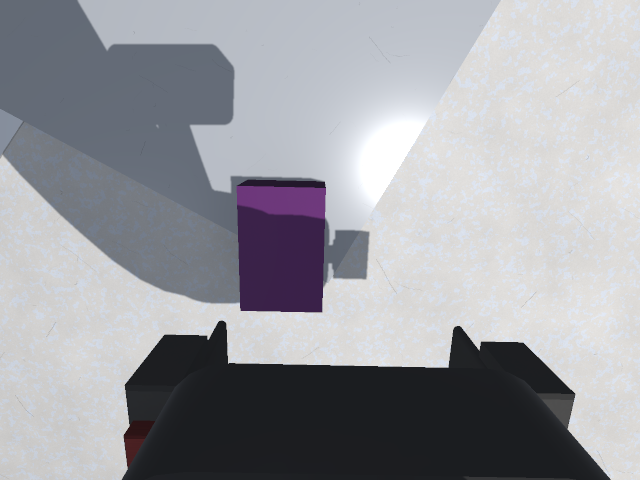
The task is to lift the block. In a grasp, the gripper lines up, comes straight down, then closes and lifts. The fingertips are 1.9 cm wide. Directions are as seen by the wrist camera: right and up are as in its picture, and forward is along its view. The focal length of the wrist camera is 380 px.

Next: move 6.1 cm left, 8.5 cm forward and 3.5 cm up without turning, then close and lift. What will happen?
A finger hits the block on the way in.

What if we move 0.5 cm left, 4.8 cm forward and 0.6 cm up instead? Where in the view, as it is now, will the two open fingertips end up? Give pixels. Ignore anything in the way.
[240, 304] and [407, 307]

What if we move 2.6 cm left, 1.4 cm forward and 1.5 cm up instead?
[173, 296] and [376, 301]

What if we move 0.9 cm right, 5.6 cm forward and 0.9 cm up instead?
[270, 296] and [430, 299]

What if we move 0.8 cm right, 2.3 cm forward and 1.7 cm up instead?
[259, 289] and [451, 293]

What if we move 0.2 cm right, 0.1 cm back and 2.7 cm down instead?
[231, 413] and [454, 418]

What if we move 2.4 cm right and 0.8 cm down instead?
[290, 364] and [512, 368]

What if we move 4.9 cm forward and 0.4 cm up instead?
[251, 308] and [416, 312]
